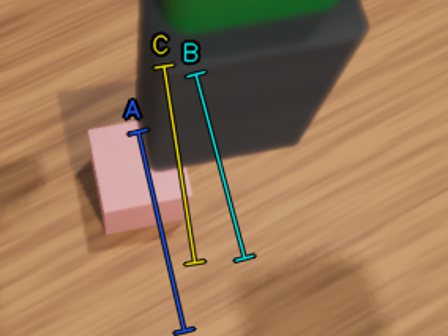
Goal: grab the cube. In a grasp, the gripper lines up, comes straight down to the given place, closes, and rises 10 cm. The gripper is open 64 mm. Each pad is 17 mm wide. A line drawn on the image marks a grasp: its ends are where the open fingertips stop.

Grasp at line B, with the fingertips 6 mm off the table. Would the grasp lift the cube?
No.
